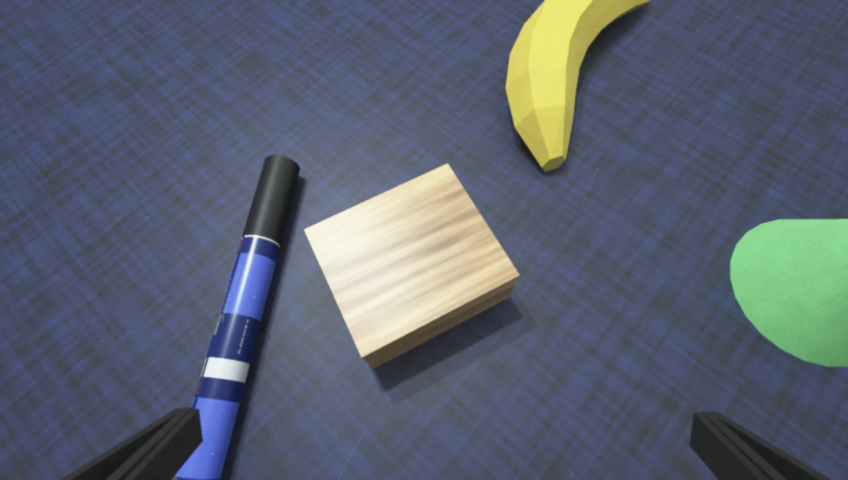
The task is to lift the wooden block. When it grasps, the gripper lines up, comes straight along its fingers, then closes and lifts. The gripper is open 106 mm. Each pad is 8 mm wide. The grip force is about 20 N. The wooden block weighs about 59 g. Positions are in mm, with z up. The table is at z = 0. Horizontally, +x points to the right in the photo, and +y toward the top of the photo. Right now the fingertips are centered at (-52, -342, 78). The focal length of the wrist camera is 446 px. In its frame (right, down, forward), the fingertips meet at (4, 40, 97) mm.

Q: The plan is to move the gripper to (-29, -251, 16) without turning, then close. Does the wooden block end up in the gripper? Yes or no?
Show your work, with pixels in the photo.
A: Open fingertips: (367, 198) and (617, 195)
Their height above the table: 16 mm
Way in: a finger hits the wooden block at (356, 213).
Answer: No

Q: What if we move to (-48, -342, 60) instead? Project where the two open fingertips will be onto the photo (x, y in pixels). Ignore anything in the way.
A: (250, 425) and (669, 429)

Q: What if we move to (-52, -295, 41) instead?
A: (283, 275) and (598, 274)

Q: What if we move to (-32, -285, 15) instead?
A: (354, 274) and (623, 273)

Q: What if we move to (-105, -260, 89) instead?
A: (53, 100) and (436, 93)

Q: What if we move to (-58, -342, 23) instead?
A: (263, 428) and (583, 431)

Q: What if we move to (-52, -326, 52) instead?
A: (256, 366) and (630, 368)
